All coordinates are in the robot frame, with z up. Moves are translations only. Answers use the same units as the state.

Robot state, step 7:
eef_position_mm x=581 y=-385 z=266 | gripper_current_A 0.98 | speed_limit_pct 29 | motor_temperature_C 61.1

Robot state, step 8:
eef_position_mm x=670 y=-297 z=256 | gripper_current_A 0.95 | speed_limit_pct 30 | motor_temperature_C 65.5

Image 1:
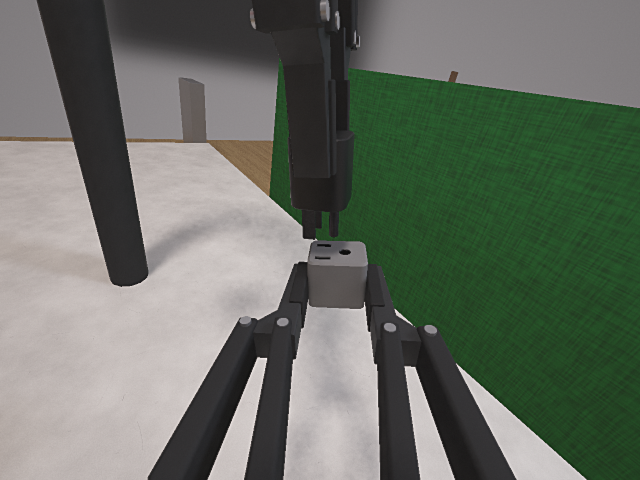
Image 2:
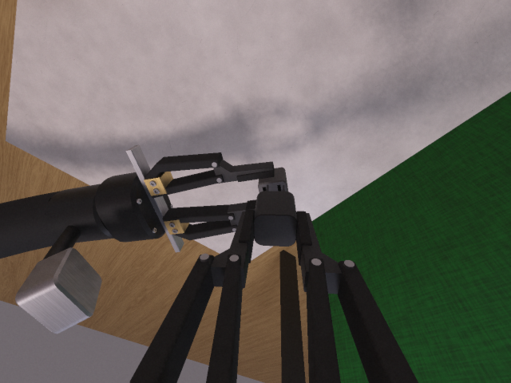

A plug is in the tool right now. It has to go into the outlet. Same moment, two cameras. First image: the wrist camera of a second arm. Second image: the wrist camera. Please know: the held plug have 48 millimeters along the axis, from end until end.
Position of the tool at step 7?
x=581 y=-385 z=266

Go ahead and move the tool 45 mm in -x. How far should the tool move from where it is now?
x=-45 y=0 z=0
